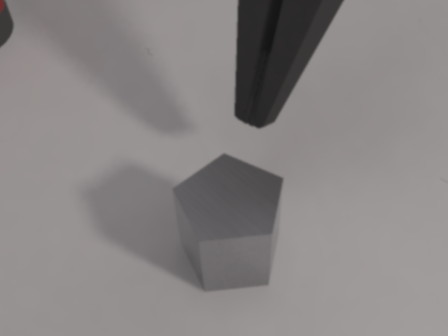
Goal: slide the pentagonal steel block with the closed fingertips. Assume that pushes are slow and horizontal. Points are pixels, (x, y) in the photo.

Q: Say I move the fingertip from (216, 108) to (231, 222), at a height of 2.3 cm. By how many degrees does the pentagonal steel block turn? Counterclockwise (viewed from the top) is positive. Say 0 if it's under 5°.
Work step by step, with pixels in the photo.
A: In the photo, it goes mostly down.
The center of mass is at (231, 226). Projected to the push's height, it's at (230, 217).
The push's line passes through the center of mass.
Pushing down, through the center of mass, slides it with almost no turn.
Answer: 0
